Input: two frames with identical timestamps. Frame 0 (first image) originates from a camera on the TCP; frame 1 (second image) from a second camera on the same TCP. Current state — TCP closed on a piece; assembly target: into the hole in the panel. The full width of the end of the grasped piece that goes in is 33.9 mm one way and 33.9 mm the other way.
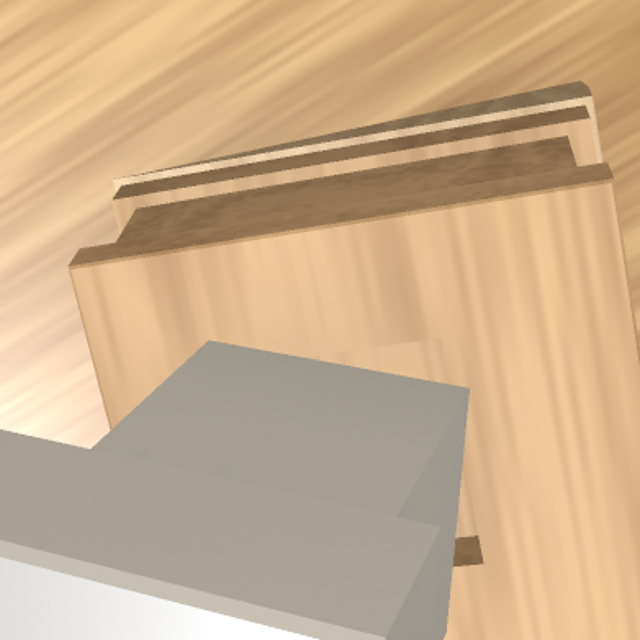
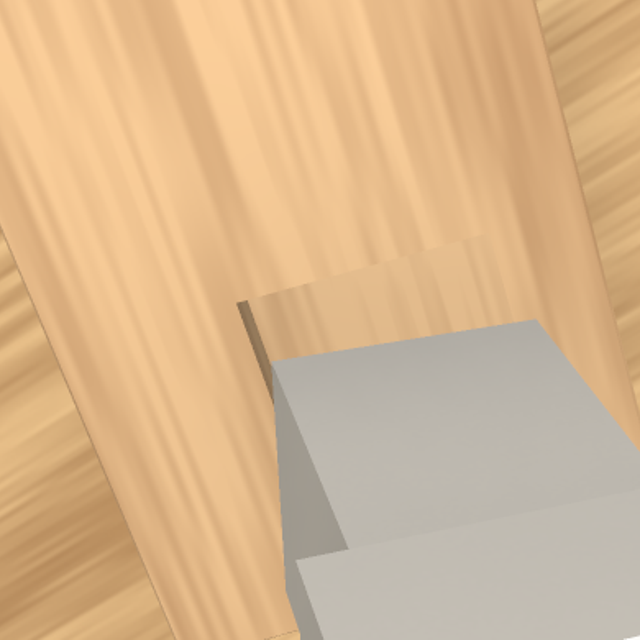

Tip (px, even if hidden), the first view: [328, 482]
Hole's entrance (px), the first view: [337, 468]
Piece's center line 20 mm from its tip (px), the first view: [278, 553]
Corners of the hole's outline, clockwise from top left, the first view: [190, 372], [440, 338], [483, 563], [242, 588]
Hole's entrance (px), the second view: [398, 378]
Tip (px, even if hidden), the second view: [408, 453]
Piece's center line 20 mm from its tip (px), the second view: [455, 541]
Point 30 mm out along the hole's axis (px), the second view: [408, 499]
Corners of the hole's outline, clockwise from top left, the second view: [236, 303], [488, 232], [549, 448], [313, 515]
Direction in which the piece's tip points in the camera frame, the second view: [-0.36, -0.37, 0.86]
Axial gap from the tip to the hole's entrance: 12.3 mm
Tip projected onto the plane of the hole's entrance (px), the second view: [404, 406]
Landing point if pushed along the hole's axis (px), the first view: [334, 439]
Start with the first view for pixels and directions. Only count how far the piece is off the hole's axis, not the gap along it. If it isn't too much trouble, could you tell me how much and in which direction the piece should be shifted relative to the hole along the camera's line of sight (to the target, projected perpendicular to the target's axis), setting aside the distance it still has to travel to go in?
4.3 mm away from the camera
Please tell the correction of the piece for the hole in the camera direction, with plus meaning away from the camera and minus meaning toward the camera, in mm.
+4.3 mm
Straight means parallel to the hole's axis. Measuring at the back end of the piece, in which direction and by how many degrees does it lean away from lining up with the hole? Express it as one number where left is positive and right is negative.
+13°
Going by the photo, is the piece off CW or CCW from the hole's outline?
It's off 14° CW.
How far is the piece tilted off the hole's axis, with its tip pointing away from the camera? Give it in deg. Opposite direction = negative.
1
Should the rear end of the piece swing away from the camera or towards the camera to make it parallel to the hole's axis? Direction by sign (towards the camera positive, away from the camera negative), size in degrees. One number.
-1
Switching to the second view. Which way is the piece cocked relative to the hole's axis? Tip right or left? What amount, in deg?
13 degrees left
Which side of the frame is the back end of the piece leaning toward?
Right
